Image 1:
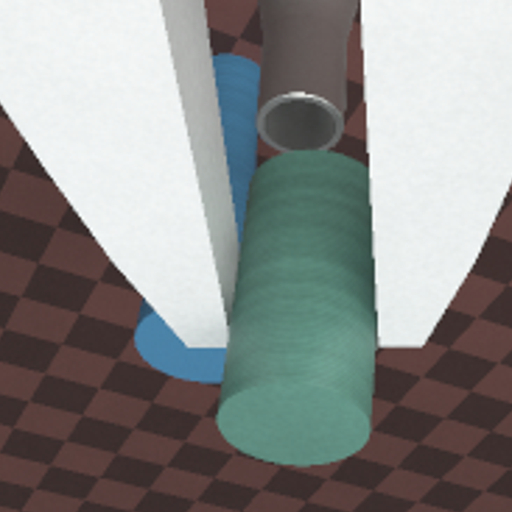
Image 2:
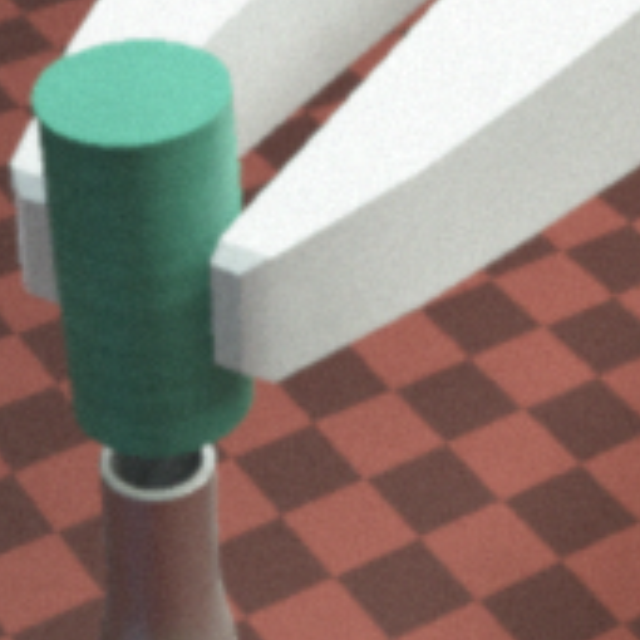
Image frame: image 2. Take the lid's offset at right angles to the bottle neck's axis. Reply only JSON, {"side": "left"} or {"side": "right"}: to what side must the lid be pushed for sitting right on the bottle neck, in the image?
{"side": "left"}

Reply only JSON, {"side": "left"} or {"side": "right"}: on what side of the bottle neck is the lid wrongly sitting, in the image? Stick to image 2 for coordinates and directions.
{"side": "right"}

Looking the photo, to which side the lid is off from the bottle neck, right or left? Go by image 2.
Right

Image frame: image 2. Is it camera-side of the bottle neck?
Yes.

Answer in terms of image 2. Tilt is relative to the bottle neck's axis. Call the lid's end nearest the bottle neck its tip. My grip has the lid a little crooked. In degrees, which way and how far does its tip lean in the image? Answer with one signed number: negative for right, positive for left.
-2°
